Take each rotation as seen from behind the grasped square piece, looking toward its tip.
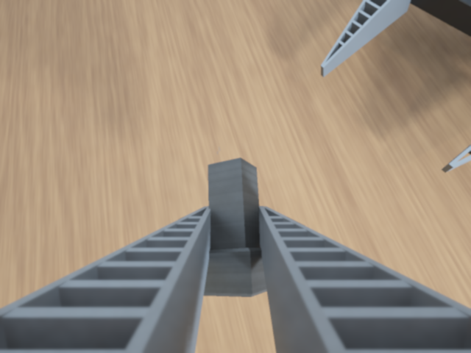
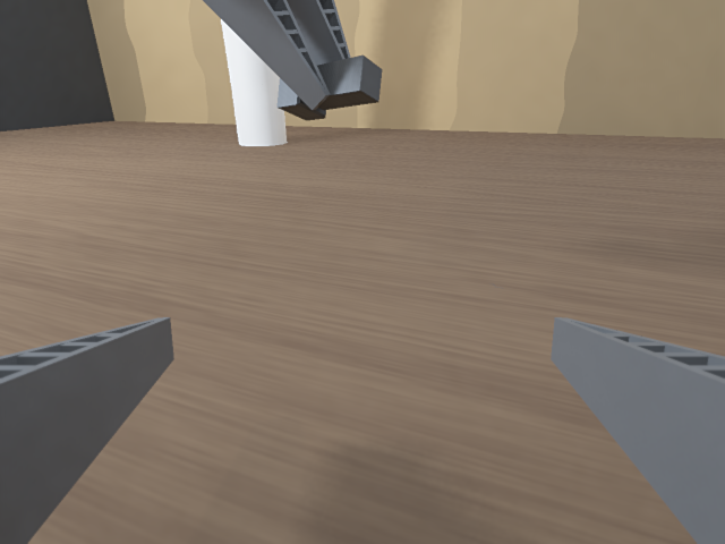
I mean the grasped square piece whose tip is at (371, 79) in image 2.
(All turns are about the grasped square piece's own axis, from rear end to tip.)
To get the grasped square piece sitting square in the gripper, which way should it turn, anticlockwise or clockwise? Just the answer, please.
Clockwise
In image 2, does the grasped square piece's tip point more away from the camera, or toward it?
Toward
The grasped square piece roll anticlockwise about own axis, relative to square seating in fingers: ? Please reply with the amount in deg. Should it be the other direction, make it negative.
28
